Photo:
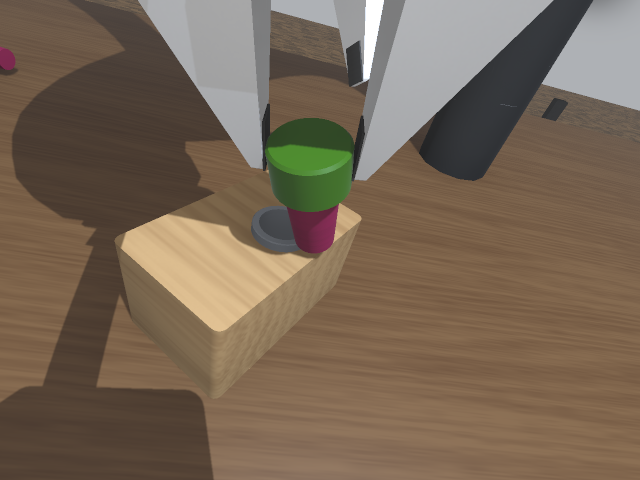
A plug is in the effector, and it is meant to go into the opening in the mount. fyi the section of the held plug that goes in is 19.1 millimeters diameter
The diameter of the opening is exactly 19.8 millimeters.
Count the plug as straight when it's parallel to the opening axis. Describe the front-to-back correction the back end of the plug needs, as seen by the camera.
Leaning away from the camera
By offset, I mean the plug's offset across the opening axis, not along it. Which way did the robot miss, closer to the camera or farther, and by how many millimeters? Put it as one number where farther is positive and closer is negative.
-6.6 mm
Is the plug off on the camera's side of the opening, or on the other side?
the camera's side
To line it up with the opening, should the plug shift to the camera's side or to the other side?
the other side
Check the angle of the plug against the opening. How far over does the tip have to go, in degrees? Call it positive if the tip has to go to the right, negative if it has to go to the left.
-12.5°
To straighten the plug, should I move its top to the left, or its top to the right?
Top to the right
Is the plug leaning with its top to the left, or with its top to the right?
Top to the left
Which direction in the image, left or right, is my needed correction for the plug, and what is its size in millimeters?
Left, 13.9 mm
